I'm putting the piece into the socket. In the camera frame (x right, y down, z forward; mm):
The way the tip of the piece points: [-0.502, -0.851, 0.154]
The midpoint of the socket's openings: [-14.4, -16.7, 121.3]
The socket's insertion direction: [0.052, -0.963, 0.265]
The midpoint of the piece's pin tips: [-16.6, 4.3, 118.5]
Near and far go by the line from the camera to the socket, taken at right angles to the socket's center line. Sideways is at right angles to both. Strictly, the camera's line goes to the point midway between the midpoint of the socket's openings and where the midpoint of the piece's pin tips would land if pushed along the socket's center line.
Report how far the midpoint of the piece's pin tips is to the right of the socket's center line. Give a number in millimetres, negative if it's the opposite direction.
-0.7

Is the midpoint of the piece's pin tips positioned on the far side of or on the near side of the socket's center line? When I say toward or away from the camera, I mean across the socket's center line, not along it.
Far side

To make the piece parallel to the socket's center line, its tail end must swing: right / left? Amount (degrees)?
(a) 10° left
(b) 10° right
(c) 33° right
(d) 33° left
d
